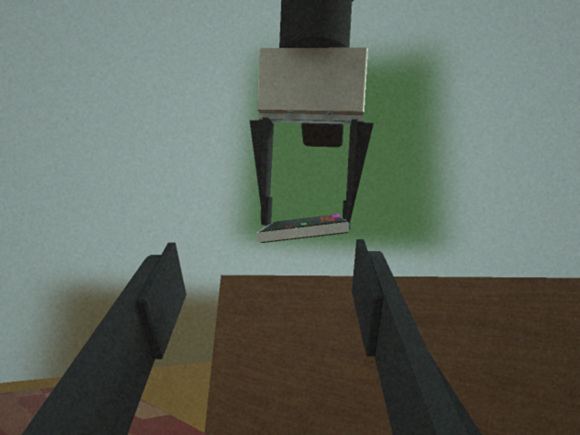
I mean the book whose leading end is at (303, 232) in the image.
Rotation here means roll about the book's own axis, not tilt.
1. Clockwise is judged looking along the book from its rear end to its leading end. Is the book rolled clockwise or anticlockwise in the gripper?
clockwise
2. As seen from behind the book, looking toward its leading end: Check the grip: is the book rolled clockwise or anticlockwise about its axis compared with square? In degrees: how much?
clockwise, 10°
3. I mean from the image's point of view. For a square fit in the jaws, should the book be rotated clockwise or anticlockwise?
clockwise
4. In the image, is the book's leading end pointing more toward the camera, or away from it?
toward
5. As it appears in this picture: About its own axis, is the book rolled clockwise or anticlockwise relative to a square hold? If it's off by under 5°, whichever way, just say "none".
anticlockwise
